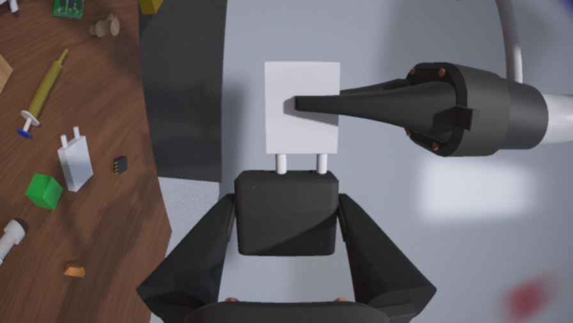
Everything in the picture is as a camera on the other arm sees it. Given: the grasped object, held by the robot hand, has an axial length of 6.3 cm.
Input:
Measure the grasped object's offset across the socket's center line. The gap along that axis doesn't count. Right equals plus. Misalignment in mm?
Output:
3.5 mm
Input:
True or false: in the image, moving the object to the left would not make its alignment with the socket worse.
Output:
True
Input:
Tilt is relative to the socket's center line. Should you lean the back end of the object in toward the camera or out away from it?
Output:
away
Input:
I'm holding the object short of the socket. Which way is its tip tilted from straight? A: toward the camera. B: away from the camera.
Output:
B
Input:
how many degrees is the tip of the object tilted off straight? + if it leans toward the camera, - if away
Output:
-10°
